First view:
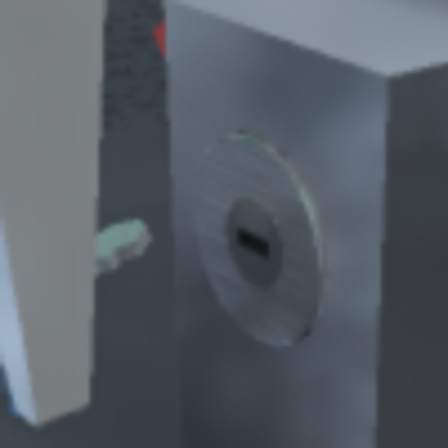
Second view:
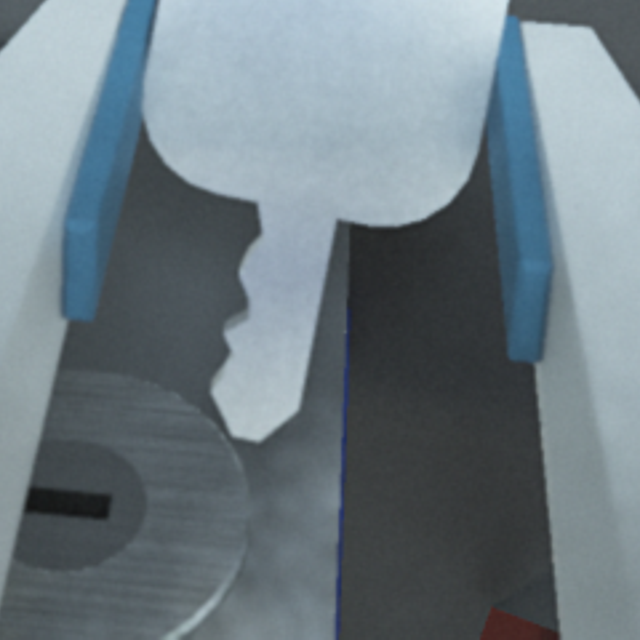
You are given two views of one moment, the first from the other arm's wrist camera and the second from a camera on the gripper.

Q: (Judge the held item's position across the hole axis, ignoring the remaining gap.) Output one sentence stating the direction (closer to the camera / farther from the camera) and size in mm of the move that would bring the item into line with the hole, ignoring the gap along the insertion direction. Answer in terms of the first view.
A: Move it 13 mm closer to the camera.
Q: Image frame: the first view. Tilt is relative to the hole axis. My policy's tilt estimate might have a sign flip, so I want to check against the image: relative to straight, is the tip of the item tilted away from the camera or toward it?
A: The tip is tilted toward the camera.
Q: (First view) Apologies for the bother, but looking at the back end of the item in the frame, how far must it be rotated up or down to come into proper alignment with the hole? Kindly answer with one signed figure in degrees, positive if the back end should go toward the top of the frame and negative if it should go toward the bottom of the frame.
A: +15°
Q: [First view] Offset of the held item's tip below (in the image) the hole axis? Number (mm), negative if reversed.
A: -6
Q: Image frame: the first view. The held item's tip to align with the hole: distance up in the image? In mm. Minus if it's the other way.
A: -6
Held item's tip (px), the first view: (145, 229)
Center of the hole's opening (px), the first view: (254, 243)
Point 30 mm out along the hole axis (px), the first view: (70, 296)
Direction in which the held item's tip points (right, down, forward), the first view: [0.81, -0.56, 0.20]
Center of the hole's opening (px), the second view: (65, 503)
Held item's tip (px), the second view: (246, 431)
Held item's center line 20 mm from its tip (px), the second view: (296, 178)
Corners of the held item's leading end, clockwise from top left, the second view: (233, 422), (260, 427), (259, 441), (232, 435)
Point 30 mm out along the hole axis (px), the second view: (70, 192)
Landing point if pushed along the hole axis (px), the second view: (241, 519)
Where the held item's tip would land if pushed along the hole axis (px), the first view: (195, 215)
